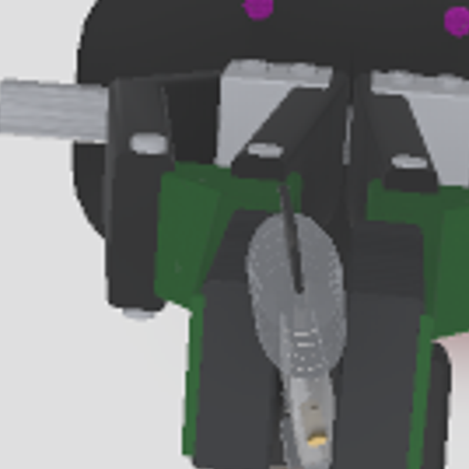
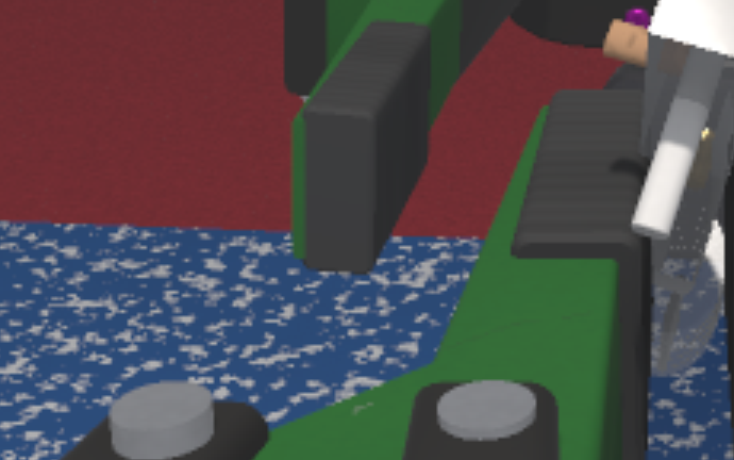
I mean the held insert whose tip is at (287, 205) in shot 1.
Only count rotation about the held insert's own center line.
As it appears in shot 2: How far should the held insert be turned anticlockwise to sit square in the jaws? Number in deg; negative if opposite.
17
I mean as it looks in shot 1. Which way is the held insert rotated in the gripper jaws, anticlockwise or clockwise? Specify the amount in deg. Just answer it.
anticlockwise, 17°
